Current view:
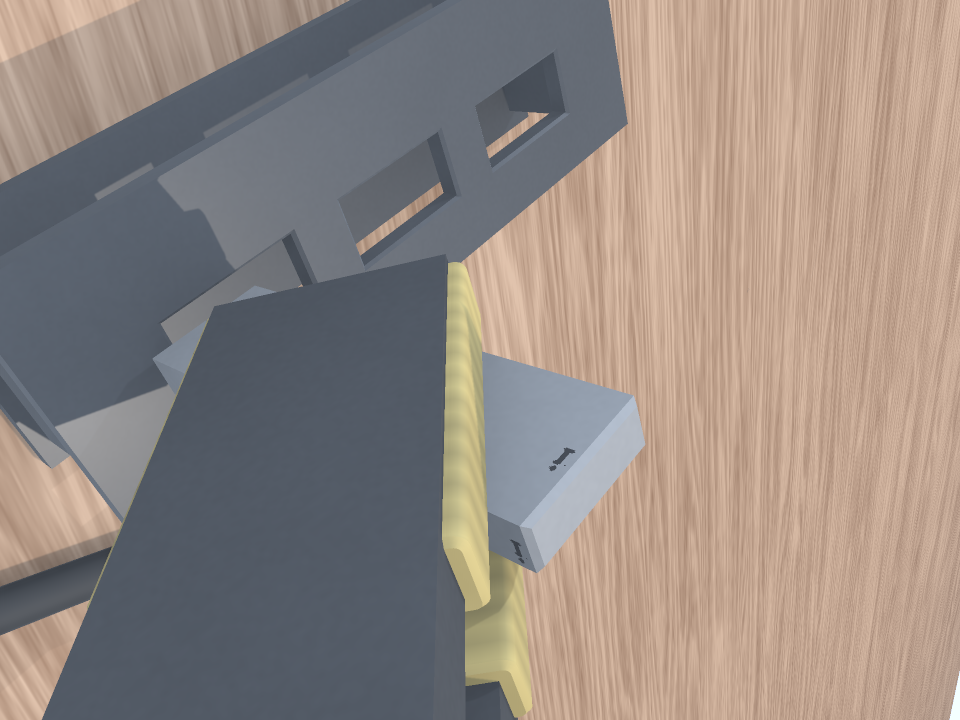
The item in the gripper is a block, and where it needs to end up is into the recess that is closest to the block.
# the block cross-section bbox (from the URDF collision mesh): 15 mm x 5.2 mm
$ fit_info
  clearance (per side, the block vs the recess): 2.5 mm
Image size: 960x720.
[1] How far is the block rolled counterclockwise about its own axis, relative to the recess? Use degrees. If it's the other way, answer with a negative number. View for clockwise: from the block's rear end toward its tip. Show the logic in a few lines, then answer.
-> Across its tip, its midline runs from [165, 372] to [258, 304]
Matched to the recess, that would run from [165, 372] to [258, 304]
So it's rolled about 0°
Answer: 0
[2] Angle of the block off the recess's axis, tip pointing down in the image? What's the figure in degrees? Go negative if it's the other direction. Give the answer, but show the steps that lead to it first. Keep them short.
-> Tip at [213, 337]
50 mm back along its center line: [542, 464]
If it were straight, that would be at [546, 475]
The difference has a component of 9.9 px up in the image
At about 12.53 px/mm, that's 9.9 / 12.53 = 0.8 mm
Its rear end leans asin(0.8 / 50) = 1° that way, so its tip points down in the image
Answer: 1
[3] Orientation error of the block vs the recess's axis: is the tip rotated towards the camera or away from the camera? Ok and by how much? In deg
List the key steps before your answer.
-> If it were straight, the block would be seen about 34° from end-on
It's seen about 32° from end-on
Its rear end leans 34 - 32 = 2° towards the camera, so its tip points away from the camera
Answer: Away, 2°
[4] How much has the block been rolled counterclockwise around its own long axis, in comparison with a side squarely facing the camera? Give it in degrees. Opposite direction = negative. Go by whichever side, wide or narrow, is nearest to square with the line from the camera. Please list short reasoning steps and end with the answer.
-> Across its tip, its midline runs from [165, 372] to [258, 304]
Square to the camera, that would run from [190, 392] to [235, 283]
So it's rolled about 35° clockwise
Answer: -35
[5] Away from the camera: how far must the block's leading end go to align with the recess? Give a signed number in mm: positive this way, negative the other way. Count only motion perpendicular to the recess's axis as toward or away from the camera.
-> 4.0
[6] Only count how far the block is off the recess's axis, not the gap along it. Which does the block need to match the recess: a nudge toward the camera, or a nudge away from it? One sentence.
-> It needs a nudge away from the camera.
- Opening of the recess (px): [248, 311]
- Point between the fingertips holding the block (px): [366, 371]
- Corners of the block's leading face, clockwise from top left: [156, 358], [250, 290], [265, 318], [173, 386]
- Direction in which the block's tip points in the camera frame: [-0.73, -0.22, 0.65]
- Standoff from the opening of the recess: 1.2 mm
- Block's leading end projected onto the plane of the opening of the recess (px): [207, 335]
